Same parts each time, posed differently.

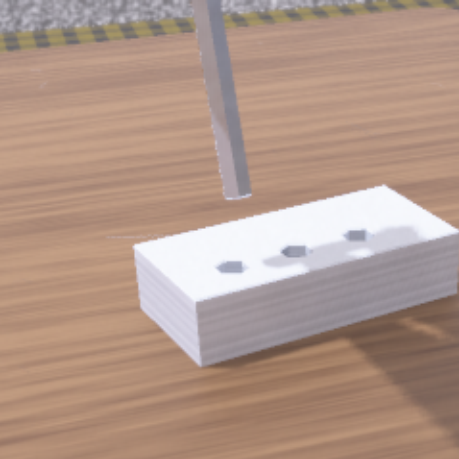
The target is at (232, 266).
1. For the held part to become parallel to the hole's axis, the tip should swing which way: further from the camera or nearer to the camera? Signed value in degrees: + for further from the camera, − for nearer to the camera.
12.9

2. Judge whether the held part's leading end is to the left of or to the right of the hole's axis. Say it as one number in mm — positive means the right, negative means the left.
1.8

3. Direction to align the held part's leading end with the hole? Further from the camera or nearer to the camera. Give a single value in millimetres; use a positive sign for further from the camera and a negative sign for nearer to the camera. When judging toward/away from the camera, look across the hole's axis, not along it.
-1.6

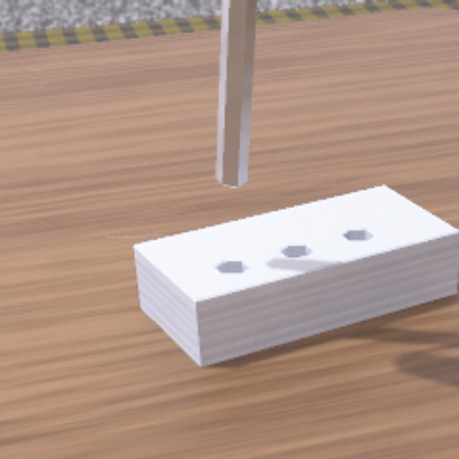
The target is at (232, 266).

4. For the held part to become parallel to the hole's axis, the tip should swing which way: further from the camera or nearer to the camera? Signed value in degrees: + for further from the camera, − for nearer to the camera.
-5.2

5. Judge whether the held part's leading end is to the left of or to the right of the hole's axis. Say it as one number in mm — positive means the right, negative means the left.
0.8

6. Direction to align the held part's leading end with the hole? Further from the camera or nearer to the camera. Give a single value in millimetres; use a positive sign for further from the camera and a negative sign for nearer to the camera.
-1.3

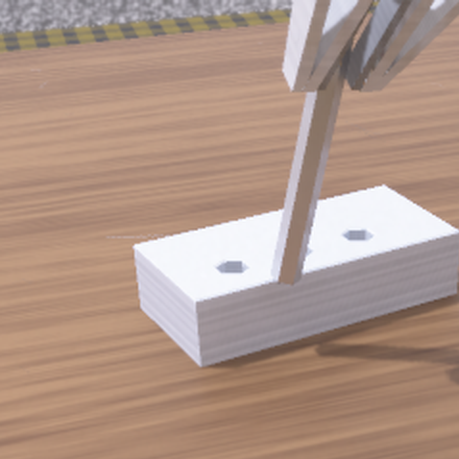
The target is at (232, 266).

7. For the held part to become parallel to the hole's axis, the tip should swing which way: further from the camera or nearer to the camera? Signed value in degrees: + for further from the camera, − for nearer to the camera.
-4.2

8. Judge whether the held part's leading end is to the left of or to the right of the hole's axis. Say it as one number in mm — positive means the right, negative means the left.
9.0

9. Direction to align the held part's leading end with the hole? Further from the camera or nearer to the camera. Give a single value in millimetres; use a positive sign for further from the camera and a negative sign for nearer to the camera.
7.2

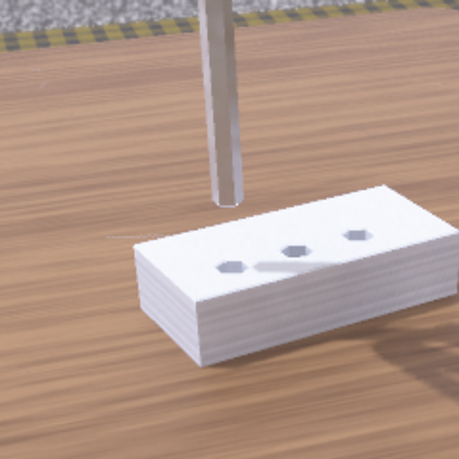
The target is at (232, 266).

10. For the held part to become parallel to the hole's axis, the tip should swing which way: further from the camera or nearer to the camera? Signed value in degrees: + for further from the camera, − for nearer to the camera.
0.0

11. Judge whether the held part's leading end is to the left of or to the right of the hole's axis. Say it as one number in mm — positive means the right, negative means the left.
0.0

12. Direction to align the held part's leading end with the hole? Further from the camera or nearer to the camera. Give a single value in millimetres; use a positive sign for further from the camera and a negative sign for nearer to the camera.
0.0

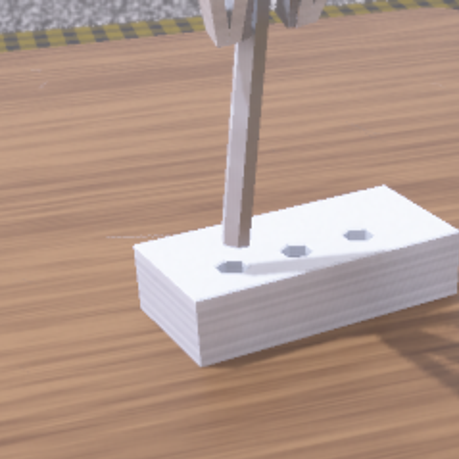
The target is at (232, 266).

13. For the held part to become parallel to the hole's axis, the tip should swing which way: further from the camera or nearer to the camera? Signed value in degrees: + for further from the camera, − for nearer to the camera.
8.6

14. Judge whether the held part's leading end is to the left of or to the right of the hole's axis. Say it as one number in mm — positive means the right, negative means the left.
0.7

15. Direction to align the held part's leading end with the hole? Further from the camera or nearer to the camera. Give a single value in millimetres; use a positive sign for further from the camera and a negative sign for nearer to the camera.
1.5
